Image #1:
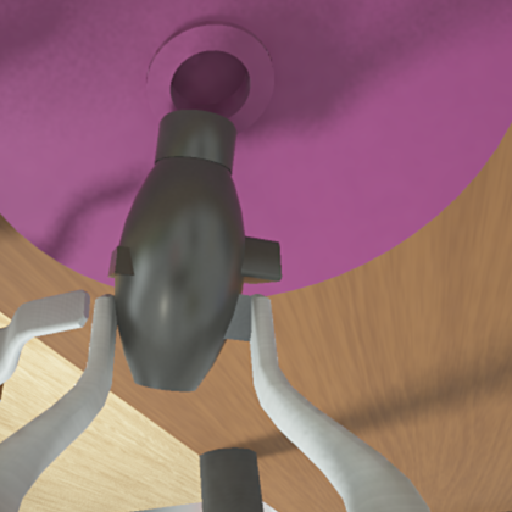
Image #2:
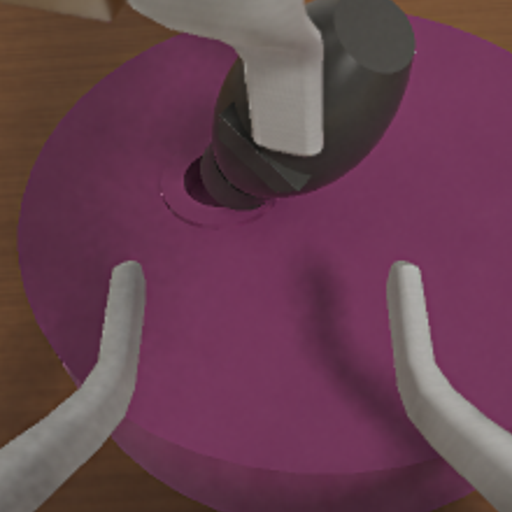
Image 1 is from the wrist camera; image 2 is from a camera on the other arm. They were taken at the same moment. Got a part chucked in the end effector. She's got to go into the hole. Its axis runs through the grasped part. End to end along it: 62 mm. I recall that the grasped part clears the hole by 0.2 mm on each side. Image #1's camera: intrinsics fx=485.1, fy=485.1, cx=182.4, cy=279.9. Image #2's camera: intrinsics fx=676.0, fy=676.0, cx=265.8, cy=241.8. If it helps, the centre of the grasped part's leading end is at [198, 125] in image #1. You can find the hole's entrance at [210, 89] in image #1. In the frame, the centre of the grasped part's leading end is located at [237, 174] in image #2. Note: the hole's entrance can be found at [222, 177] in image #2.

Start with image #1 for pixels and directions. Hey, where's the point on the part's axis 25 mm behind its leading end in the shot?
[185, 228]
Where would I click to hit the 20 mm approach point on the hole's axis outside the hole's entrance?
[217, 144]
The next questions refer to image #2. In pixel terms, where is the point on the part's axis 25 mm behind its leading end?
[280, 130]
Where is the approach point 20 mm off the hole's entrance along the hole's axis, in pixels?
[212, 115]
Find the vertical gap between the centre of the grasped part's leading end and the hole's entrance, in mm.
5.9 mm
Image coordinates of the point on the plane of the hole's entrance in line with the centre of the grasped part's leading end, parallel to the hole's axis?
[239, 191]
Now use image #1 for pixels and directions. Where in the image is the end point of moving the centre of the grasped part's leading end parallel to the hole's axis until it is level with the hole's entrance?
[197, 110]
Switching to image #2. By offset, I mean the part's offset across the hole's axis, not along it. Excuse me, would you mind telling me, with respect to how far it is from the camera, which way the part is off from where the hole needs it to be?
Too near the camera
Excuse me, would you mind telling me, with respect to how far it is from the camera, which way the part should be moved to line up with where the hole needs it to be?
Farther from the camera
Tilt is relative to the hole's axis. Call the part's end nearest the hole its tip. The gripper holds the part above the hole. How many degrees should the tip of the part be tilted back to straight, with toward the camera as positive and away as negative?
+25°
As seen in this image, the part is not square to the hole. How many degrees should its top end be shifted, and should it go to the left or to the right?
22 degrees, to the left
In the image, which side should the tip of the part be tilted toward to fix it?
Right
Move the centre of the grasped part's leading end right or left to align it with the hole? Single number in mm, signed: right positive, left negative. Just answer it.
-3.7
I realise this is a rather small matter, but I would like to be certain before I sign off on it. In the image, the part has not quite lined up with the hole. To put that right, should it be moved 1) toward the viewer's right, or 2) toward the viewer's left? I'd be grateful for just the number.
2
